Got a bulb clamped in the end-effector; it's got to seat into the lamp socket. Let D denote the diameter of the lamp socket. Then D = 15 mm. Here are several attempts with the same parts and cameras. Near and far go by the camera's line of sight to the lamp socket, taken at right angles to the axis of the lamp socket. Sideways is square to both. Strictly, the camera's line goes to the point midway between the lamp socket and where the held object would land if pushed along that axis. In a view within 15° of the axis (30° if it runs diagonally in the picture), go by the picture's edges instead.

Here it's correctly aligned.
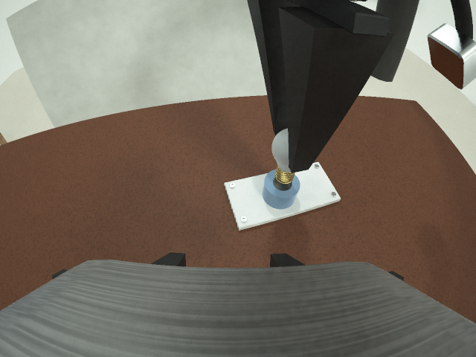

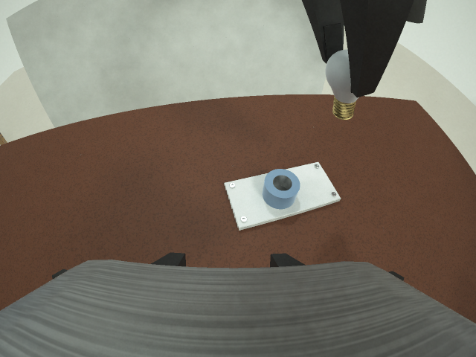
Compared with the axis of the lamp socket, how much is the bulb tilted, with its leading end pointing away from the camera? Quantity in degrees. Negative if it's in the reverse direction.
+10
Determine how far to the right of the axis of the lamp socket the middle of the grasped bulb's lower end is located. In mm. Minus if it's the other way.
+24.0
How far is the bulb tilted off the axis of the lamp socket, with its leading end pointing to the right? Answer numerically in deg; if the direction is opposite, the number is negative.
+9
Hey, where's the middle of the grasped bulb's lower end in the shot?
[342, 113]
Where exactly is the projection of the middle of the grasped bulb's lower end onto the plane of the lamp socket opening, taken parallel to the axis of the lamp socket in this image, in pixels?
[317, 175]

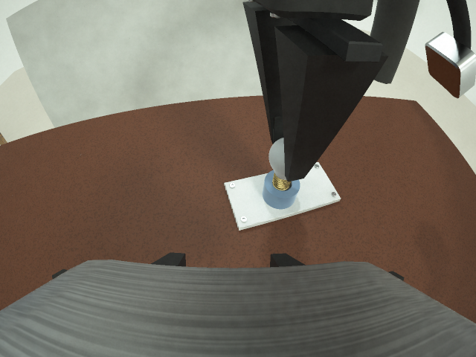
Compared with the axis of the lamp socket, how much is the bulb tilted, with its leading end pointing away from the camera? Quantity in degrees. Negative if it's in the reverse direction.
+1
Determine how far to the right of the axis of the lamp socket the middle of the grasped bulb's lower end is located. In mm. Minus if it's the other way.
-1.0
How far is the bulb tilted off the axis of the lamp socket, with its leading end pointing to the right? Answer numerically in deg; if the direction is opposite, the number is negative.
0
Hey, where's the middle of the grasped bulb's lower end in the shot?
[280, 183]
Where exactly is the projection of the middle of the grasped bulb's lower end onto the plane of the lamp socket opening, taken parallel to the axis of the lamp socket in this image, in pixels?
[280, 183]

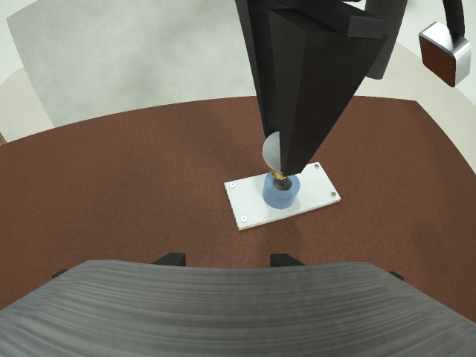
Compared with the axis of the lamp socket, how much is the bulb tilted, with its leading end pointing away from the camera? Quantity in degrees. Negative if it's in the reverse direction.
+15
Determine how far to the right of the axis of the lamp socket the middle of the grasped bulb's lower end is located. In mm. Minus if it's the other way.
-4.4
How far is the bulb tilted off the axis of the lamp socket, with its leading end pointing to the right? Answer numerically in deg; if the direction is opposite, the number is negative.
+1
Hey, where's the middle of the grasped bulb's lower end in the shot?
[279, 171]
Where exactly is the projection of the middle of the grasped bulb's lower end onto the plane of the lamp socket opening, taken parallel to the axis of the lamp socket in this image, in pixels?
[278, 177]

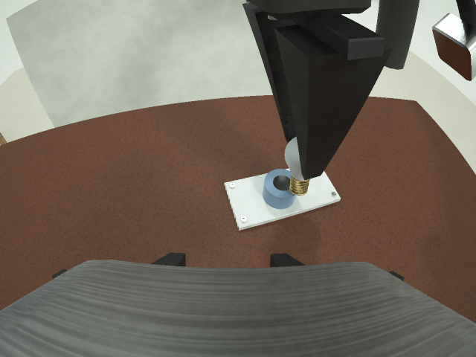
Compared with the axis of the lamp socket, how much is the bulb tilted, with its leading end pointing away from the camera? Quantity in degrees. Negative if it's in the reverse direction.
-13
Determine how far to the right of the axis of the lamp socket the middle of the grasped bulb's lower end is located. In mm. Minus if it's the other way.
+13.0
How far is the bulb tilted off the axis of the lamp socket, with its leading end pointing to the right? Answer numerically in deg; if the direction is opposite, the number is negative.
+8
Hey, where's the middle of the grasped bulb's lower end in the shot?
[298, 189]
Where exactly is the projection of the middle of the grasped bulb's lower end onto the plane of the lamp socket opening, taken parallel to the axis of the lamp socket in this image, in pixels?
[297, 192]
